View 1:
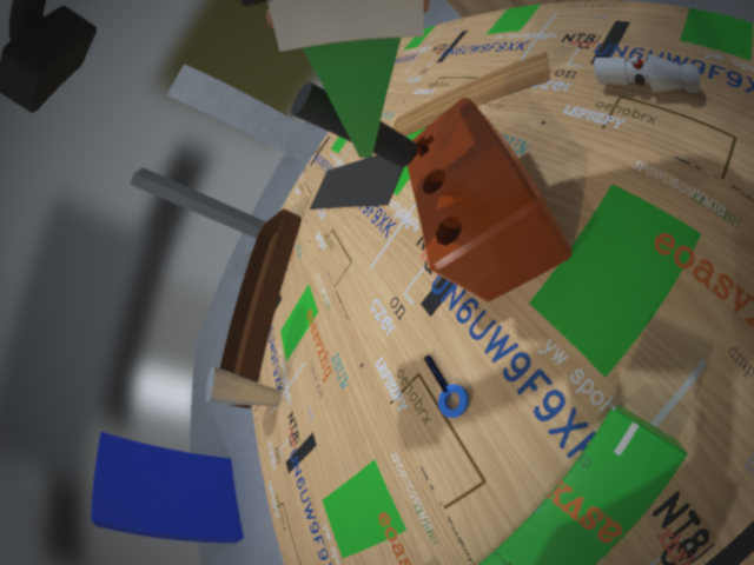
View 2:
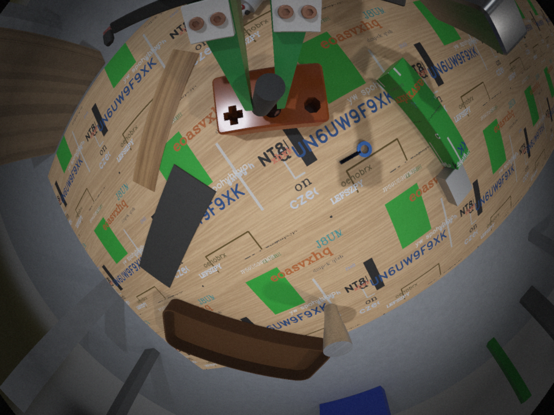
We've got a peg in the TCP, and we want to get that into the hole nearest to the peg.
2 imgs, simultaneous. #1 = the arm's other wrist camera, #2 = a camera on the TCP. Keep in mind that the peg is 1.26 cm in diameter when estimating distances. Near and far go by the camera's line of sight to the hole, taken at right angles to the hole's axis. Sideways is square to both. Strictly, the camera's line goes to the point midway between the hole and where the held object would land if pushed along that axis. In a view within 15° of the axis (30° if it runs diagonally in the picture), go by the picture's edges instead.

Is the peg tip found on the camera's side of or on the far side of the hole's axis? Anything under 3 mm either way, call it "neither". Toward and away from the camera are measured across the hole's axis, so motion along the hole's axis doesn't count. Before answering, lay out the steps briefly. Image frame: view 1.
Leading end at (405, 153), hole at (433, 181)
Gap along the axis ≈ 15.7 mm
Pushed straight in, it lands at (430, 173)
Its miss has a component of 7.6 px away from the camera
Scale that way ≈ 1.29 px/mm
Offset = 7.6 / 1.29 = 5.9 mm
Answer: far side
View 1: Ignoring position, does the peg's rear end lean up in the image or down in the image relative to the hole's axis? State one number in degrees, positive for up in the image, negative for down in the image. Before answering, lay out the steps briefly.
Leading end at (405, 153)
30 mm back along its center line: (348, 121)
If it were straight, that would be at (347, 112)
The difference has a component of 7.4 px down in the image
At about 2.7 px/mm, that's 7.4 / 2.7 = 2.7 mm
Its rear end leans asin(2.7 / 30) = 5° that way, so its leading end points up in the image
Answer: -5
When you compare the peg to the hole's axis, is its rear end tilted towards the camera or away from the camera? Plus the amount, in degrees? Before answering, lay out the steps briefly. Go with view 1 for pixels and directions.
Leading end at (405, 153)
30 mm back along its center line: (348, 121)
If it were straight, that would be at (347, 112)
The difference has a component of 4.0 px towards the camera
At about 0.69 px/mm, that's 4.0 / 0.69 = 5.8 mm
Its rear end leans asin(5.8 / 30) = 11° that way, so its leading end points away from the camera
Answer: towards, 11 degrees
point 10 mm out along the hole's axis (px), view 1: (417, 168)
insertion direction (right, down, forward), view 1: [0.75, 0.32, 0.58]
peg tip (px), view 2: (260, 107)
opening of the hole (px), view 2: (272, 109)
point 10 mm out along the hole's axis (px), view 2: (270, 106)
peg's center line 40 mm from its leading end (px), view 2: (267, 92)
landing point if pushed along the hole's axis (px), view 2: (263, 110)
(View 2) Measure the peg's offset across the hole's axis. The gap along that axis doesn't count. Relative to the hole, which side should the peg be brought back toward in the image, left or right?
Right
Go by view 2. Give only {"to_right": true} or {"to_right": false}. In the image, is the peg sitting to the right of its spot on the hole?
{"to_right": false}
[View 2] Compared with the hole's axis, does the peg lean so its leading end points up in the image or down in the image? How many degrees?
0 degrees
